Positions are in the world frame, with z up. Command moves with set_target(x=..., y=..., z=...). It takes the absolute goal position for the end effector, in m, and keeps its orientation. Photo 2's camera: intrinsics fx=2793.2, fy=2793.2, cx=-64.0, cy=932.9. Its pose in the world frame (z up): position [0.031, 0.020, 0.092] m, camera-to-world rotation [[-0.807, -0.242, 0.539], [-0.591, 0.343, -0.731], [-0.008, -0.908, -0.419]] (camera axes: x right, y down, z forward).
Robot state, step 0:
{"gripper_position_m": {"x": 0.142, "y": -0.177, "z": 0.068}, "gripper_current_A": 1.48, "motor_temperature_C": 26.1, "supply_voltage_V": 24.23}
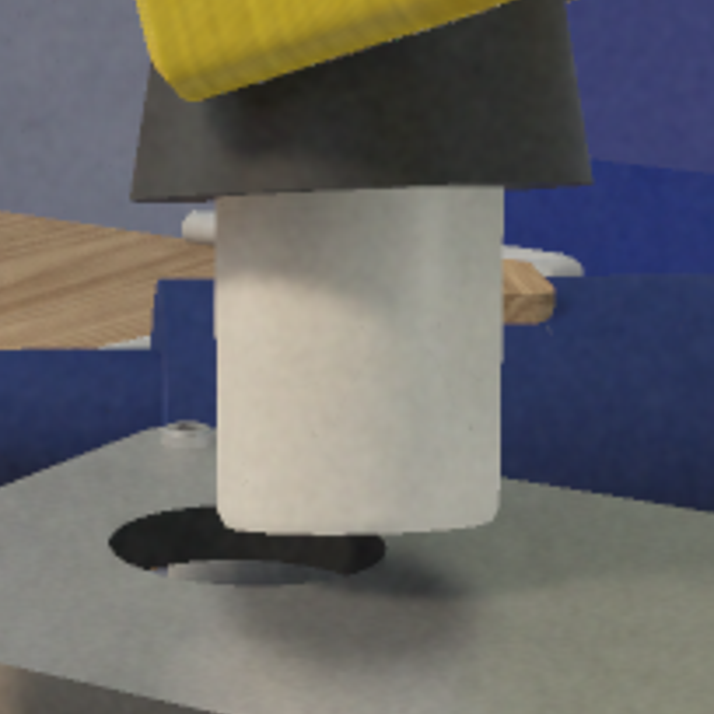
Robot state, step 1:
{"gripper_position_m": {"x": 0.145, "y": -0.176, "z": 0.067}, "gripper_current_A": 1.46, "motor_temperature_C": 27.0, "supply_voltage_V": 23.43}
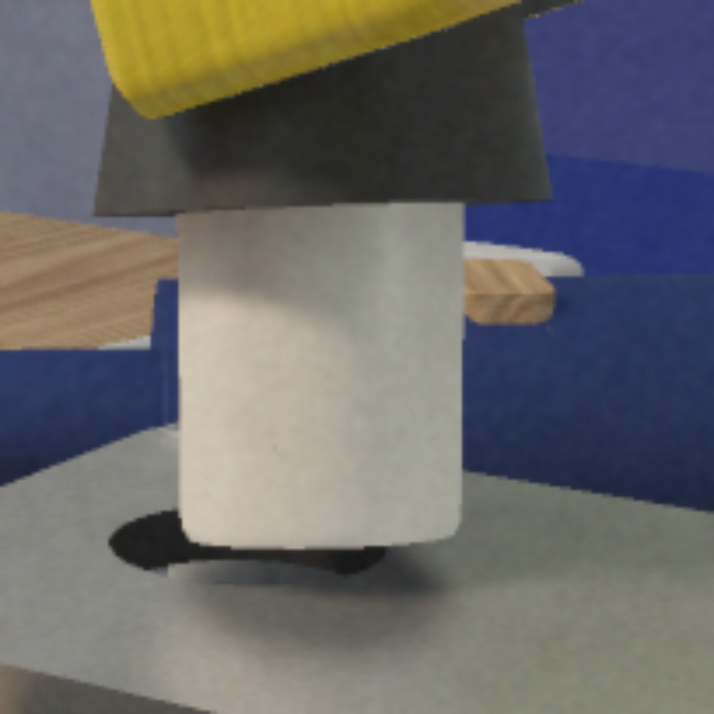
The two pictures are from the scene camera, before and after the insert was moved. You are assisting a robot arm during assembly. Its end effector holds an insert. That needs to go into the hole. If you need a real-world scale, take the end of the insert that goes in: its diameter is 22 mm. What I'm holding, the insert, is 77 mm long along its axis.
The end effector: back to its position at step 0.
set_target(x=0.142, y=-0.177, z=0.068)
